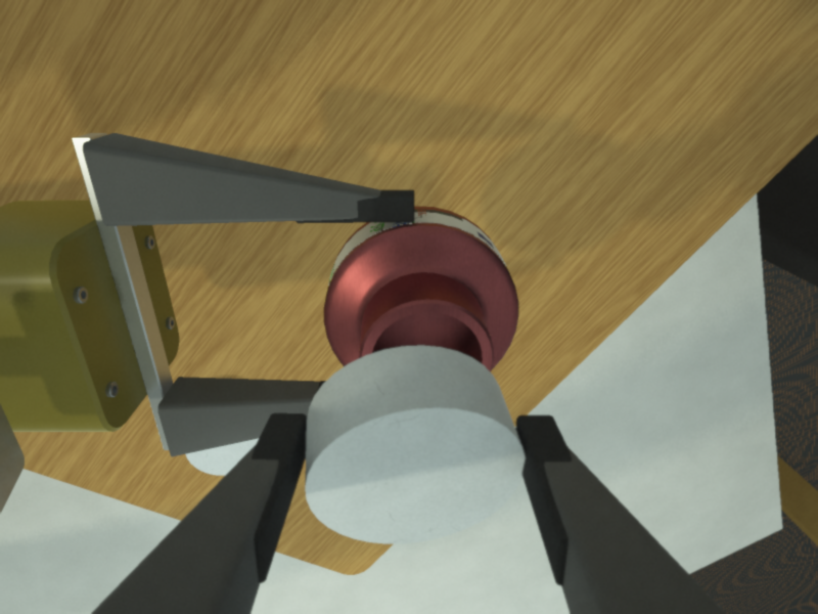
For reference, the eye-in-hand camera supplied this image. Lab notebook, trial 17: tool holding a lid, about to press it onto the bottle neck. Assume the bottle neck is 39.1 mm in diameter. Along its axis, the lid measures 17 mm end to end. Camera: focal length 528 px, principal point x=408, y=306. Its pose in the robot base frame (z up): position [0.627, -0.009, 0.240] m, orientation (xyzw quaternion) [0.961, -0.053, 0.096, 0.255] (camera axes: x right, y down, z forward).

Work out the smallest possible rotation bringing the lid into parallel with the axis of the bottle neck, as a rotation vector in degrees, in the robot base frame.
[-10, -5, -2]
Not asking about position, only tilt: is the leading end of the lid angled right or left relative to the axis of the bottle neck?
Left
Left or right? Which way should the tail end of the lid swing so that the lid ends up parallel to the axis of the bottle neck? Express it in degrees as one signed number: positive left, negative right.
4.8
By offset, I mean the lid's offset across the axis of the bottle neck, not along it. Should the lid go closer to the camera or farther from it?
Farther
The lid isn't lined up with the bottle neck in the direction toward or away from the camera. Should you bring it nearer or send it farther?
Farther
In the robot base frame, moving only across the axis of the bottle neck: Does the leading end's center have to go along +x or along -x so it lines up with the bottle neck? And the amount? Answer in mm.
+x, 6.4 mm
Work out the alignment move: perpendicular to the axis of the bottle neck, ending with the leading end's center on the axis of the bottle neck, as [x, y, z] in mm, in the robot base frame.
[6.4, -6.6, 1.5]
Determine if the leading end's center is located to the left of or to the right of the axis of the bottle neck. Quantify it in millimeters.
Left, 6.4 mm
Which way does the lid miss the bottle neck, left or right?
left
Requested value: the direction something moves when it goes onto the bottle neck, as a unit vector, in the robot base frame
[0.17, -0.05, -0.98]
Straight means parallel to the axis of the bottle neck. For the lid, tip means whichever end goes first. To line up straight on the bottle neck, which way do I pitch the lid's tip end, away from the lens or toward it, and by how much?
Away from the lens, 10.5°
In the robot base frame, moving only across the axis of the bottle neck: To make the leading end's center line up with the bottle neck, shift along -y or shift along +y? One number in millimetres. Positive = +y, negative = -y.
-6.6
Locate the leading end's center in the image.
x=406, y=418
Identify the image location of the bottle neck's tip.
x=426, y=361
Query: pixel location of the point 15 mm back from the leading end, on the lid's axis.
x=416, y=475
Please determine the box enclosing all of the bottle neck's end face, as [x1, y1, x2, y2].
[361, 303, 491, 413]
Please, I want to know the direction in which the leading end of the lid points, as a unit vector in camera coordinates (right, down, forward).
[-0.13, -0.60, 0.79]
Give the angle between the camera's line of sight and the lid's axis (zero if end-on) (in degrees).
49.4 degrees
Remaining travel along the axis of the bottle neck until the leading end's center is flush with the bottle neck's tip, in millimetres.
33.1 mm
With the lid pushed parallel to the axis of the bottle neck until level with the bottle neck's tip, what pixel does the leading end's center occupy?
x=402, y=343
